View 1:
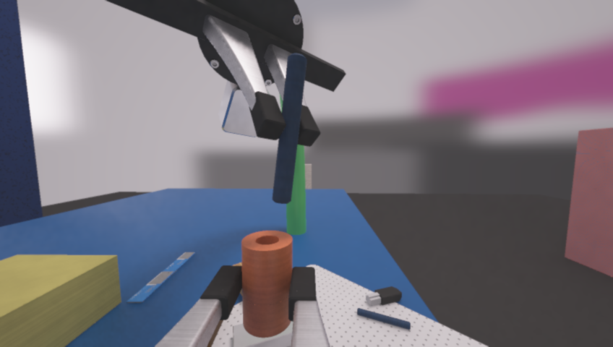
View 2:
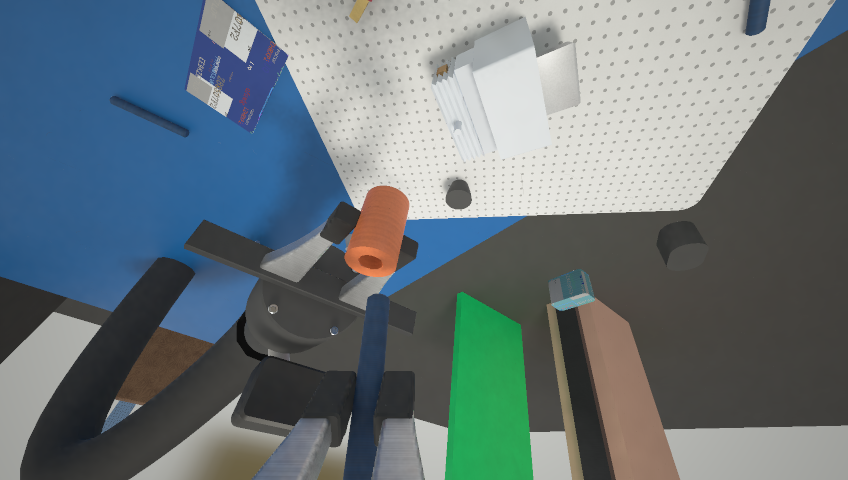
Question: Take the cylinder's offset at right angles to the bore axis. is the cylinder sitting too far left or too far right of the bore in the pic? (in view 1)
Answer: too far right
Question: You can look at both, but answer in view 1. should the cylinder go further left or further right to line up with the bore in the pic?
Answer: further left
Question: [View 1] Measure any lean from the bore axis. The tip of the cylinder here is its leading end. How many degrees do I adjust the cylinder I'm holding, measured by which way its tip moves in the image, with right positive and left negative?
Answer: 6.3°
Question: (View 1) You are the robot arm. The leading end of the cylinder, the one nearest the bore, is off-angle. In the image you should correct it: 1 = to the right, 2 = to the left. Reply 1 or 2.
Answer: 1
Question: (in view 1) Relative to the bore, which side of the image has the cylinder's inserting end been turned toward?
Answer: Left
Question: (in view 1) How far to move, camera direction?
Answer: 3 mm toward the camera.
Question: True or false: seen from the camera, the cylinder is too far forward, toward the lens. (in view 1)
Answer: False
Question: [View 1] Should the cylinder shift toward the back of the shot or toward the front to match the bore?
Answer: Toward the front
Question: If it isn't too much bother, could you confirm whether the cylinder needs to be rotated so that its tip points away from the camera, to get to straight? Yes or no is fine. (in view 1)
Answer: Yes
